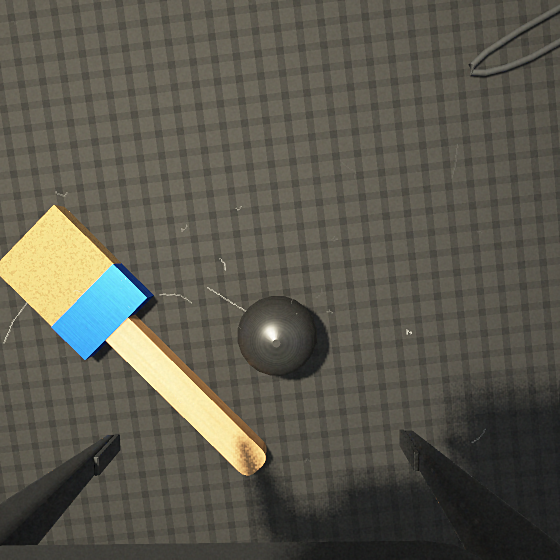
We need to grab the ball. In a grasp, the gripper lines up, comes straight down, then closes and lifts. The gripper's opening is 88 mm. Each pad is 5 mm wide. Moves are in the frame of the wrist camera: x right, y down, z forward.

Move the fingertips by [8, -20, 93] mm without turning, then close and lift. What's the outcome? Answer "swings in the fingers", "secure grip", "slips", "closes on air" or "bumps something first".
secure grip

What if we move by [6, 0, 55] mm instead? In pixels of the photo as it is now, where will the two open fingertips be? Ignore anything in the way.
[177, 396] and [379, 393]

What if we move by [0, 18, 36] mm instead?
[152, 454] and [375, 451]

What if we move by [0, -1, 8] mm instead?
[129, 430] and [392, 426]

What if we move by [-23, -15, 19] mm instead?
[75, 381] and [321, 376]

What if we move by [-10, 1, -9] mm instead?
[76, 456] and [373, 452]

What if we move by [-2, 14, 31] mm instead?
[142, 450] and [371, 446]

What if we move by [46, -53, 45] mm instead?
[269, 276] and [483, 271]
